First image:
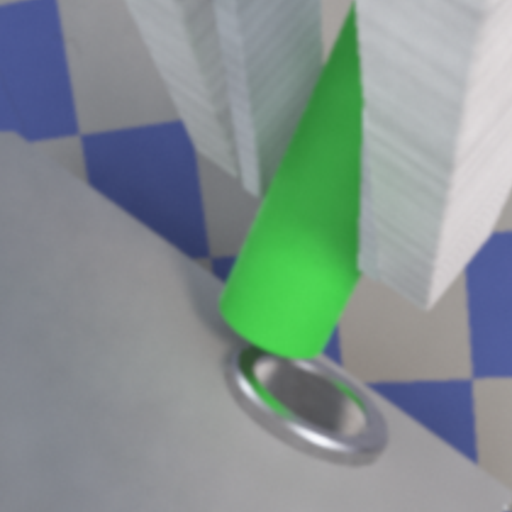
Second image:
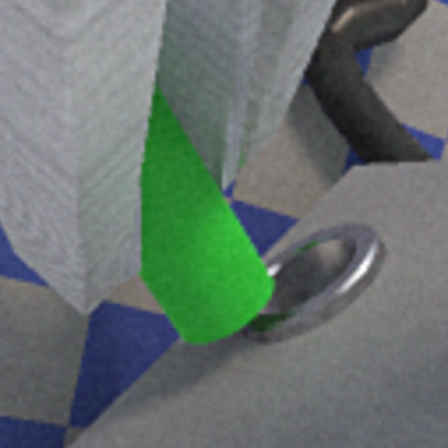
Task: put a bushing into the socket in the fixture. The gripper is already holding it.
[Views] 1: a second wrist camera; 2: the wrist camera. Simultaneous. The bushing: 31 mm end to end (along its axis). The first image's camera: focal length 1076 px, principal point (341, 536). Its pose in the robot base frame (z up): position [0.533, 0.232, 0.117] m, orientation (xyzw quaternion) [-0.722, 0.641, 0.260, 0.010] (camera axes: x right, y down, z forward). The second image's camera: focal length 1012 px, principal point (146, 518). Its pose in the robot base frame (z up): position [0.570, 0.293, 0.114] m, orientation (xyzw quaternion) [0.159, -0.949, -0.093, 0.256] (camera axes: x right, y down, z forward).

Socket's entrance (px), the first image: (314, 394)
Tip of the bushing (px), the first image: (271, 324)
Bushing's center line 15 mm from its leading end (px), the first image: (336, 189)
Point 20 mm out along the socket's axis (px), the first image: (417, 212)
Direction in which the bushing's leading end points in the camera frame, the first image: [-0.44, 0.72, 0.54]
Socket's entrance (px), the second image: (301, 274)
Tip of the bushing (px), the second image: (225, 306)
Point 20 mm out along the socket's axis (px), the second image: (201, 111)
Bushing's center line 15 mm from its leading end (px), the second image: (151, 191)
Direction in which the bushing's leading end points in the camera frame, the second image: [0.53, 0.64, 0.56]
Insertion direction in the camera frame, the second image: [0.56, 0.66, 0.50]
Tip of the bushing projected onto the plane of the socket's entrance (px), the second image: (236, 322)
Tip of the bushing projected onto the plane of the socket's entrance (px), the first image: (262, 342)
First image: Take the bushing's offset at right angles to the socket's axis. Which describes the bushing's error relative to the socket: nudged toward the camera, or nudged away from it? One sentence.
It's nudged away from the camera.
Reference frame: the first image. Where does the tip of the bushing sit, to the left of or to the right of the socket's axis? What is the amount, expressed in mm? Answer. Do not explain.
Left, 7 mm
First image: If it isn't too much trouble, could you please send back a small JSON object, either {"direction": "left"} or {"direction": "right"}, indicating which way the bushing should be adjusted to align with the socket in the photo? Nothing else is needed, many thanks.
{"direction": "right"}
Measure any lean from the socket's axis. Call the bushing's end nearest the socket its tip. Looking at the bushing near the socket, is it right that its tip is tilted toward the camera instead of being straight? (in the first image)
No
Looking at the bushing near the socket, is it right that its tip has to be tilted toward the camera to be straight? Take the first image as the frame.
Yes
